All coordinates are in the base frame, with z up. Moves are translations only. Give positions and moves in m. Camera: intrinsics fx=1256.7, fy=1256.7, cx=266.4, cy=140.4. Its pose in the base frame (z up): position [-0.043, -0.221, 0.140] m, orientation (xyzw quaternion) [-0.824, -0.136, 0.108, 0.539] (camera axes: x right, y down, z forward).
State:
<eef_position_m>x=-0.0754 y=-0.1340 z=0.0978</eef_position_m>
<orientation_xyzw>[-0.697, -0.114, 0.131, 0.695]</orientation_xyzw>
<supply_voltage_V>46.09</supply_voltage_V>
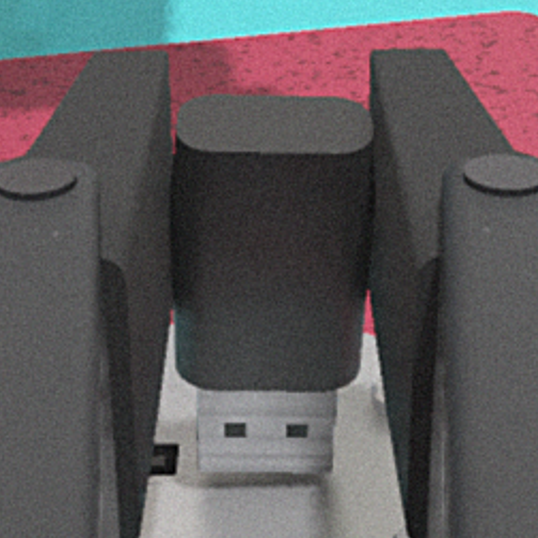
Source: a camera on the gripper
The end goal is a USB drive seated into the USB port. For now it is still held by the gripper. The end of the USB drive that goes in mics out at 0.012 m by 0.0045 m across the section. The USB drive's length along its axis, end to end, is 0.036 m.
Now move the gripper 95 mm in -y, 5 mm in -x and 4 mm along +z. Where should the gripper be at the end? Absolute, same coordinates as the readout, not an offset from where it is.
x=-0.0804 y=-0.2290 z=0.1018
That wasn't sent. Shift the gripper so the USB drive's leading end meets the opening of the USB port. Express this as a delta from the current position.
x=-0.0140 y=-0.0030 z=-0.0018
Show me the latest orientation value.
[-0.697, -0.114, 0.131, 0.695]
